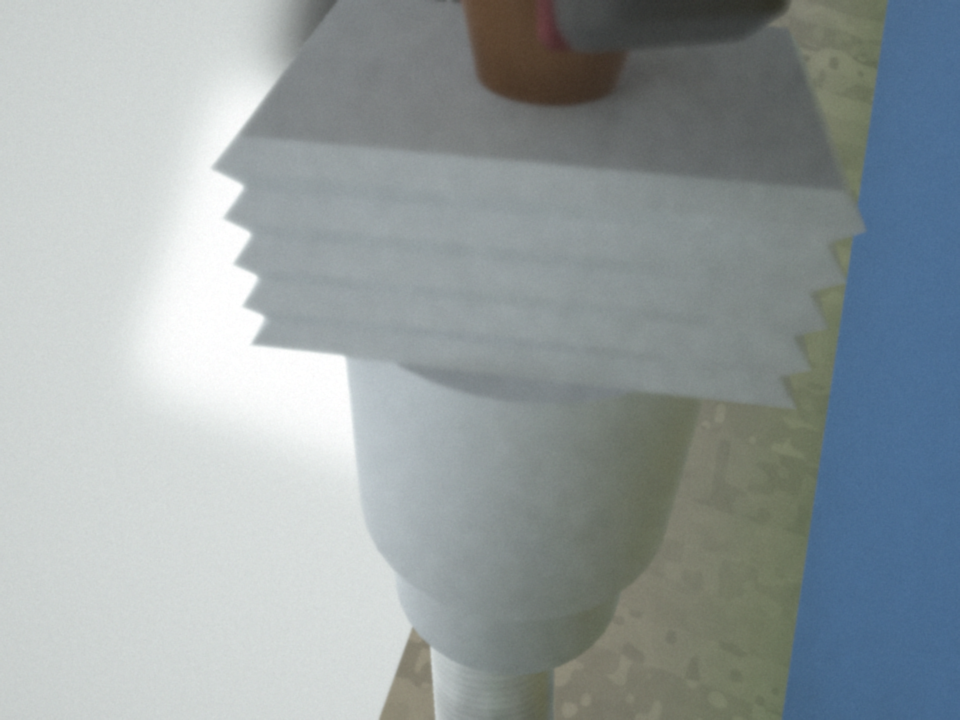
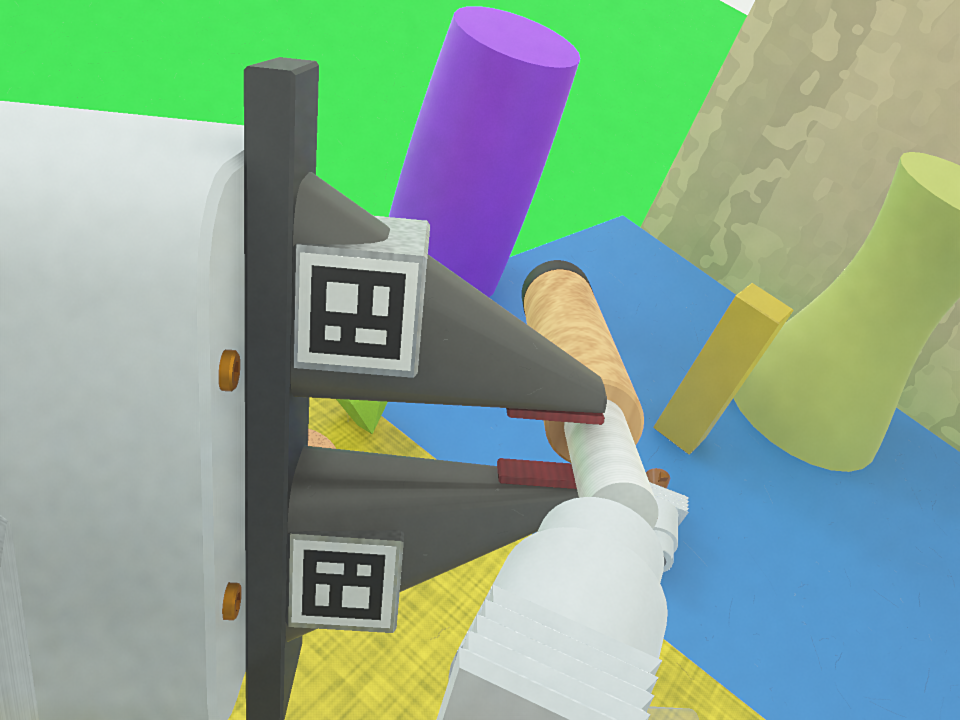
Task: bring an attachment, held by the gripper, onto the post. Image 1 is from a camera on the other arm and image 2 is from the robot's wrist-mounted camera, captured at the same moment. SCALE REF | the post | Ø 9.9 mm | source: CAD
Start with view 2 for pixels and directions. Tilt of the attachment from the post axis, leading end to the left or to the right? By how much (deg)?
20° right

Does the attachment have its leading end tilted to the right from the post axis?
yes

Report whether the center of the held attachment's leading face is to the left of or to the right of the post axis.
left

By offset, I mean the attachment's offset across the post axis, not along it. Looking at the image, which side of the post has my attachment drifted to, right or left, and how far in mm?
Left, 4 mm
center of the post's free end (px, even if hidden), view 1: x=491, y=615
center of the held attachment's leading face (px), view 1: x=507, y=570
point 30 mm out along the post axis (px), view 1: x=478, y=242
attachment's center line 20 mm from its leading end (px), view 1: x=524, y=364
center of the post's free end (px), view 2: x=621, y=514
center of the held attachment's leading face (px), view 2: x=599, y=551
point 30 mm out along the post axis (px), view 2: x=669, y=680
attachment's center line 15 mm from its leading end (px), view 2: x=570, y=629
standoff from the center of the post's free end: 7 mm
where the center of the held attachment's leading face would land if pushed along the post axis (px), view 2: x=592, y=520
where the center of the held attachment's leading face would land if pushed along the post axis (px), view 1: x=509, y=647

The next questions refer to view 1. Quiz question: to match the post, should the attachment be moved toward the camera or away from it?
Away from it

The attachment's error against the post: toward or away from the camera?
Toward
